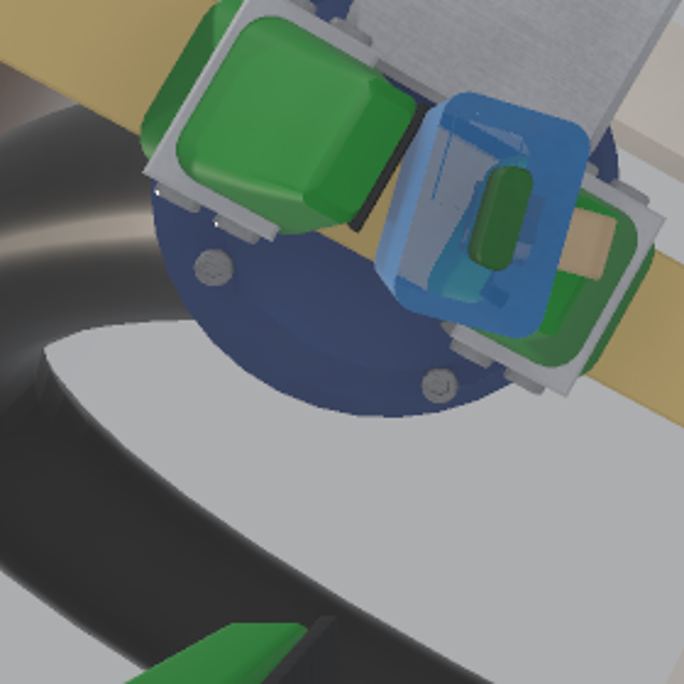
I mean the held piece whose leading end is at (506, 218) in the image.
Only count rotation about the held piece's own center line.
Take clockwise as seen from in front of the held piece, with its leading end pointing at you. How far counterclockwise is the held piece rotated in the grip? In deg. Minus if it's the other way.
13.6

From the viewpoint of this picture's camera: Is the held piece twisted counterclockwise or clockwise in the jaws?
Counterclockwise

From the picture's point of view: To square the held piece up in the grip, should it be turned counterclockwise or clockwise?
Clockwise
